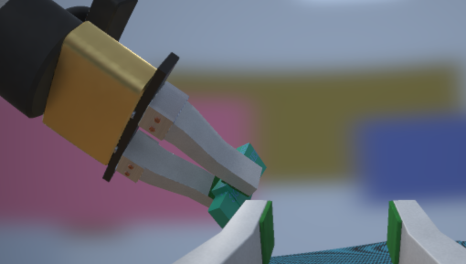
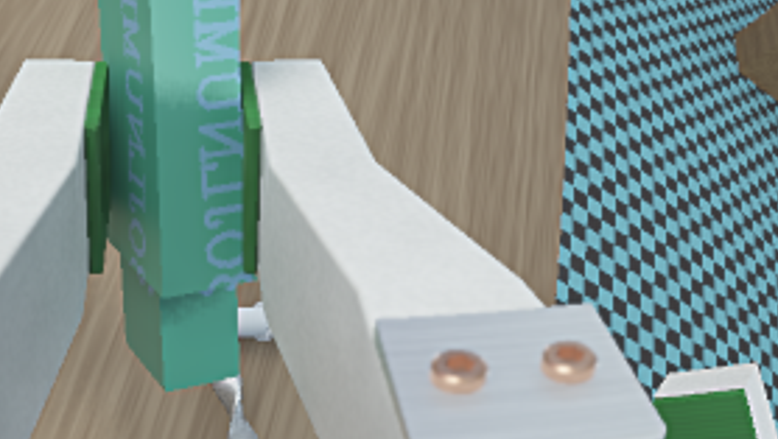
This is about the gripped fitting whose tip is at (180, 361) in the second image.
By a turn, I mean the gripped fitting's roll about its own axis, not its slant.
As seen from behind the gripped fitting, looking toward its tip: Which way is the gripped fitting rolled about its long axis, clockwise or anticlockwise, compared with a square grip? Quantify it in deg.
20° anticlockwise

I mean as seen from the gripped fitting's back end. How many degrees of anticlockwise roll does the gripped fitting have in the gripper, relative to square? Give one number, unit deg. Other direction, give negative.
20
